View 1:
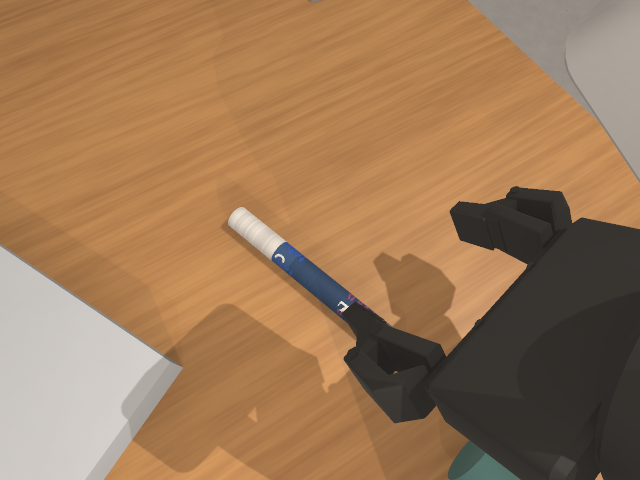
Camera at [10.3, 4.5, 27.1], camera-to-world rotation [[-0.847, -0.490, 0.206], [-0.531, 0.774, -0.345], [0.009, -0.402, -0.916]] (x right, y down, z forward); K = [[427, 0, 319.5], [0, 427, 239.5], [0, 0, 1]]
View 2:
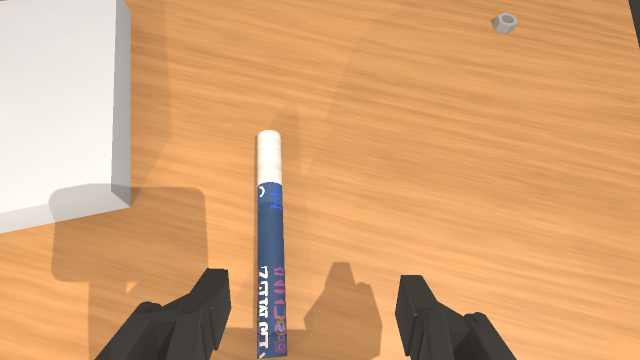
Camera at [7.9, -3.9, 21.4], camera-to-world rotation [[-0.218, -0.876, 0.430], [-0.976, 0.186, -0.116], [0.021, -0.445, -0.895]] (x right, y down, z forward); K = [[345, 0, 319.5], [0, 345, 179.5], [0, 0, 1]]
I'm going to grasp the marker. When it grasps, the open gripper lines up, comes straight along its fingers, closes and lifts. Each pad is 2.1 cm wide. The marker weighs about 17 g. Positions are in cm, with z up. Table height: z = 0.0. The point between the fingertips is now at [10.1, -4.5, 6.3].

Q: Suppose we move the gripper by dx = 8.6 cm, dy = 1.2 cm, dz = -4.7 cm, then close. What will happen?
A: It's held firmly, and lifts cleanly.

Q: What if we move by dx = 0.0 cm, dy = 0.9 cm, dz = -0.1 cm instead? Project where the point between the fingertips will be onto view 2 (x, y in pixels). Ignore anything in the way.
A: [293, 296]

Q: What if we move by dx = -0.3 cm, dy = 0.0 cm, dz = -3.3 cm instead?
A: [314, 307]

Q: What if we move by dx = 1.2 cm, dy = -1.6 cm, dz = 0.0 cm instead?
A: [343, 257]

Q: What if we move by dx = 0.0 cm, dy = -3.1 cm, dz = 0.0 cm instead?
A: [384, 275]

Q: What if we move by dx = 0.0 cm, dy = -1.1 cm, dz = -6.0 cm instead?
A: [330, 303]

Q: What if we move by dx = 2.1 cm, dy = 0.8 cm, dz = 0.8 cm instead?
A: [285, 242]

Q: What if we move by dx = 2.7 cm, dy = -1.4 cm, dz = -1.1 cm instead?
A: [330, 233]
